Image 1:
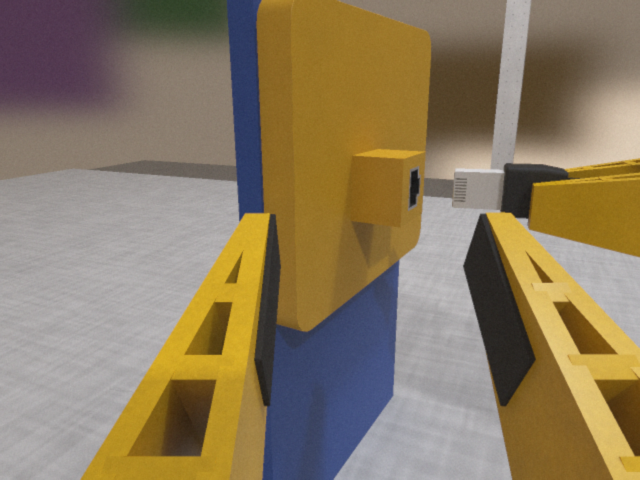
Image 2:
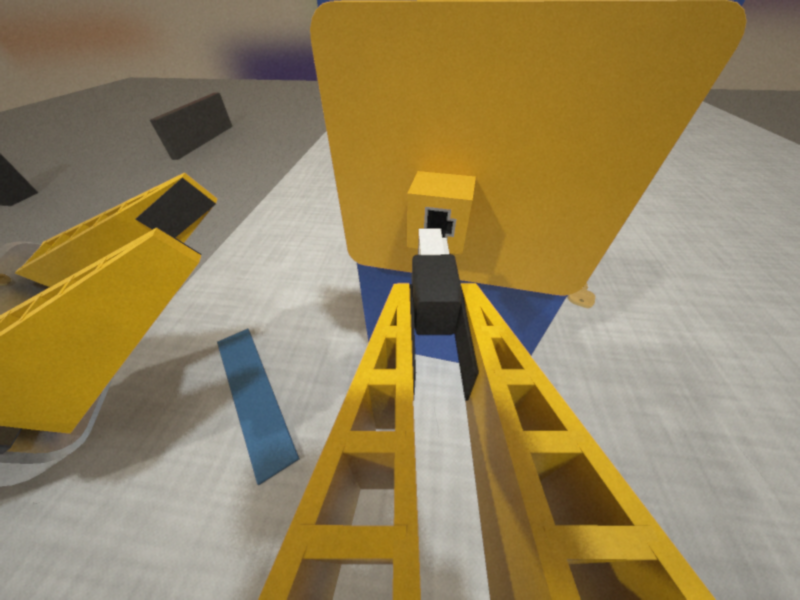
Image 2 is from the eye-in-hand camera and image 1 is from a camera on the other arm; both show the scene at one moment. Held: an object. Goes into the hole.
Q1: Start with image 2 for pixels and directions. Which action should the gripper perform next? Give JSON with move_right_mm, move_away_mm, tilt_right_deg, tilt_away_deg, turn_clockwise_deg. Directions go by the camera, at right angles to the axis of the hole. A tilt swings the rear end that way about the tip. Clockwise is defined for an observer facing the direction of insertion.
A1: {"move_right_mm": 0.9, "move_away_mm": 1.4, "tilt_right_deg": -13, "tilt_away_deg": 3, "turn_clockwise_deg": 0}
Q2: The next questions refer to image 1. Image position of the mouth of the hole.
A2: (413, 188)
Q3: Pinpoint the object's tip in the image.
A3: (453, 187)
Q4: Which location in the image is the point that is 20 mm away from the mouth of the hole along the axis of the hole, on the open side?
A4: (473, 193)
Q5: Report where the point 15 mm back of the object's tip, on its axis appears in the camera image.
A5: (502, 189)
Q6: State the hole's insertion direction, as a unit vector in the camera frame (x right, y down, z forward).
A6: [-0.87, -0.14, 0.48]
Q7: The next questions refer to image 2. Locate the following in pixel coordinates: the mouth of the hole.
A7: (436, 225)
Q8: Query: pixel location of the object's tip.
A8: (428, 244)
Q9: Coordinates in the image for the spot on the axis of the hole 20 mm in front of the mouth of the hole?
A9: (426, 260)
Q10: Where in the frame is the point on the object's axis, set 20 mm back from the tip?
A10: (433, 286)
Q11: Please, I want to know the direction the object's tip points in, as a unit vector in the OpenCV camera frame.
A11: [0.00, -0.73, 0.69]
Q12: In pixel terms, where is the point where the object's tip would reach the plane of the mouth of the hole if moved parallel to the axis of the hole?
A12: (434, 222)
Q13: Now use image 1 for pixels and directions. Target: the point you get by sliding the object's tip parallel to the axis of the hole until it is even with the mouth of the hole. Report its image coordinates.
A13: (413, 184)
